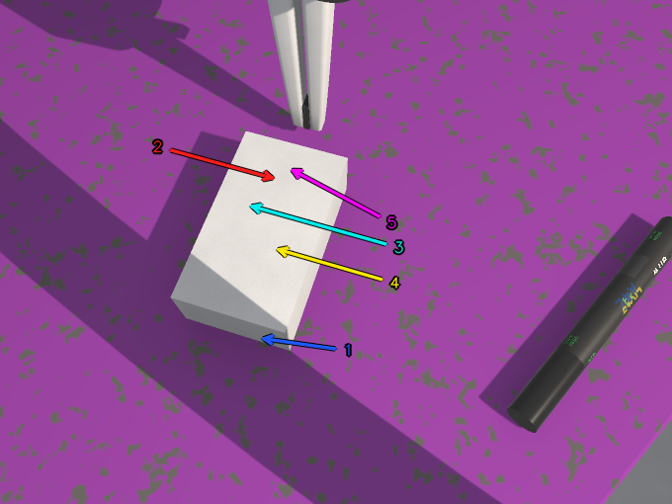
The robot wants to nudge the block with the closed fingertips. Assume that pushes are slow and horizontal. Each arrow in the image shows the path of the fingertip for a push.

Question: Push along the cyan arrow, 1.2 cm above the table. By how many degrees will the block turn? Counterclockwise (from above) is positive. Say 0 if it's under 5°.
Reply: 42
